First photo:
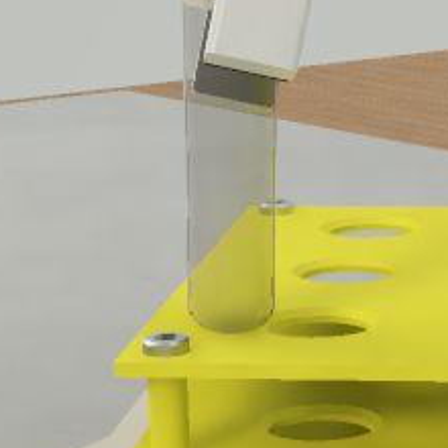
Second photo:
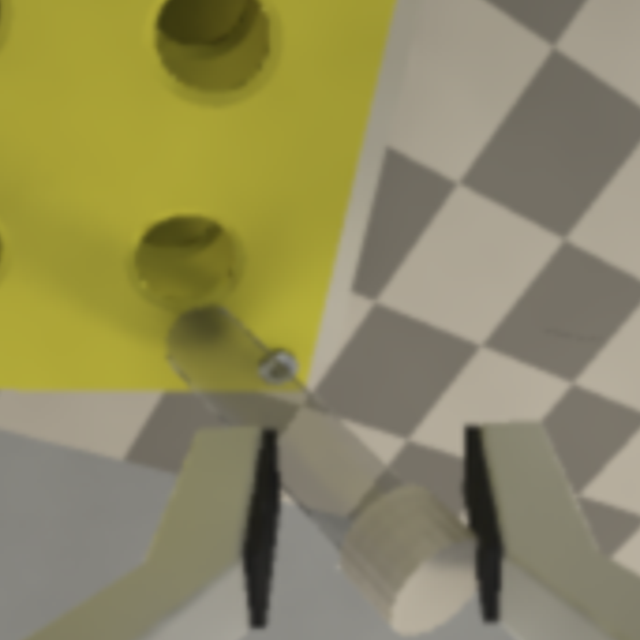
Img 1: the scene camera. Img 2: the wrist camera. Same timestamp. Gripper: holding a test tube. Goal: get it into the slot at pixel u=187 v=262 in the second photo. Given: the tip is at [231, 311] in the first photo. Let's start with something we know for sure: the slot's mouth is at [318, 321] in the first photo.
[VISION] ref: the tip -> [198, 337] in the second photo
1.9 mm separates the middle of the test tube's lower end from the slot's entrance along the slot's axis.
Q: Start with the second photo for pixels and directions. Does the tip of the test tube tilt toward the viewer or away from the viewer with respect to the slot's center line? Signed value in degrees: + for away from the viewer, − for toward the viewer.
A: -2

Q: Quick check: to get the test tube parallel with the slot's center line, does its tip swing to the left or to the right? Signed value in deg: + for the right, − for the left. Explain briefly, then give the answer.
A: Tip at [198, 337]
50 mm back along its center line: [404, 549]
If it were straight, that would be at [271, 601]
The difference has a component of 143.4 px to the right
At about 8.64 px/mm, that's 143.4 / 8.64 = 16.6 mm
Its tail end leans asin(16.6 / 50) = 19° that way, so its tip points to the left
Answer: 19

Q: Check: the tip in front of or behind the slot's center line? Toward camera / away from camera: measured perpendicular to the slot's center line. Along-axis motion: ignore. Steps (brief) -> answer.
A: The second photo: tip at [198, 337], slot at [187, 262]
The first photo: tip at [231, 311], slot at [318, 321]
Let g be the gap along the axis, d the offset away from the second photo's camera, and s the offset to the right in the second photo
s ≈ -1.2 mm
In the second photo it looks 10.5 mm out along the axis: 0.55 g + 0.83 d + 0.01 s = 10.5
In the first photo it looks 1.6 mm out along the axis: 0.97 g - 0.05 d - 0.24 s = 1.6
Solving: g = 1.9 mm, d = 11.4 mm
Answer: Behind
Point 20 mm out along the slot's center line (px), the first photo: [315, 173]
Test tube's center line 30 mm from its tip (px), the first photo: [230, 110]
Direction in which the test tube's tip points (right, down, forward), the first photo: [-0.05, 0.85, 0.52]
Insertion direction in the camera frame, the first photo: [0.01, 0.98, 0.21]
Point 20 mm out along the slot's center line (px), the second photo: [212, 350]
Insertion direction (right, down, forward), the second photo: [-0.30, -0.69, 0.66]
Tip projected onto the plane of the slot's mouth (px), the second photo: [196, 329]
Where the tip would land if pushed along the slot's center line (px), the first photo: [231, 325]

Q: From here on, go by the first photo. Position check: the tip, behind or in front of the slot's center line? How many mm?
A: In front, 0.7 mm
